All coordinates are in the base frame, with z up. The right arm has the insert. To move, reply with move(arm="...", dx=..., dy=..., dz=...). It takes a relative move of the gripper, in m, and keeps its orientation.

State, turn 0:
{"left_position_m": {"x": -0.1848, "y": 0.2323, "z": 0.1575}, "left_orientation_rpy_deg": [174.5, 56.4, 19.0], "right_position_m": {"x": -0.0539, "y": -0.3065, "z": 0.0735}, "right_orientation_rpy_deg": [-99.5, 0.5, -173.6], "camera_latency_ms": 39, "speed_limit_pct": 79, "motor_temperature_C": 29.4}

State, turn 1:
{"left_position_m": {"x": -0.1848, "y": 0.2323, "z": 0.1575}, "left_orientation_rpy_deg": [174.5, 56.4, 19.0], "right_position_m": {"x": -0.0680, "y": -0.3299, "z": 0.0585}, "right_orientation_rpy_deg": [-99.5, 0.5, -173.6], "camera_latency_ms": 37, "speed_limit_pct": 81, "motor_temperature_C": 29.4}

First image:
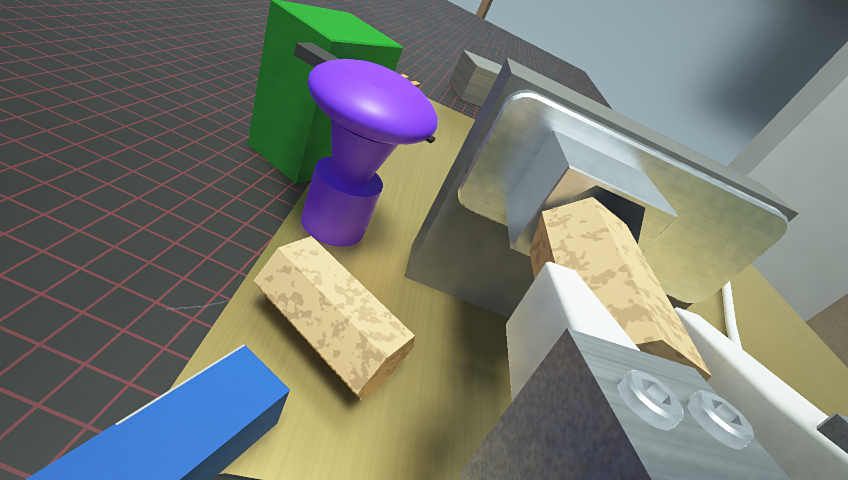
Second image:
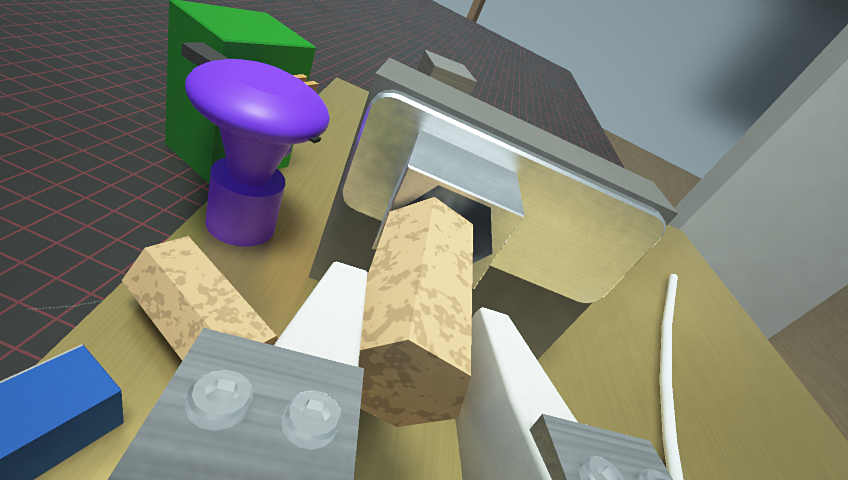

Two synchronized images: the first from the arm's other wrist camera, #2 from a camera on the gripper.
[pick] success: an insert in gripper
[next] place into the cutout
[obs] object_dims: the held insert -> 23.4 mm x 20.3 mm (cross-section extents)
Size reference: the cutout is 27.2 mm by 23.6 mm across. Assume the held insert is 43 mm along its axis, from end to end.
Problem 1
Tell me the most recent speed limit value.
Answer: 81%

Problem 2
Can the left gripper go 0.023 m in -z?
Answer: move(arm="left", dx=0.0000, dy=0.0000, dz=-0.0230)
